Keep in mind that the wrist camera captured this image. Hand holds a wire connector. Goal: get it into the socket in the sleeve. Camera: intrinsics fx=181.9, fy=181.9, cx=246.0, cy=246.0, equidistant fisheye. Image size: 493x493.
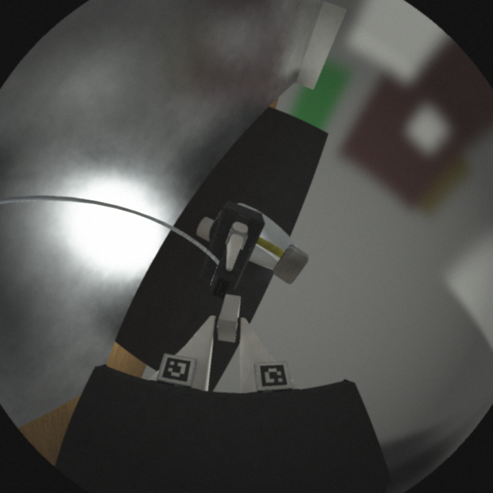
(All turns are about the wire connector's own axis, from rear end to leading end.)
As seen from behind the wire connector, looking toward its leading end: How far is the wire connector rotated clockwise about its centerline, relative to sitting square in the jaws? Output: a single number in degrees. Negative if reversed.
0
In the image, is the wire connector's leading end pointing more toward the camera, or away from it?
away
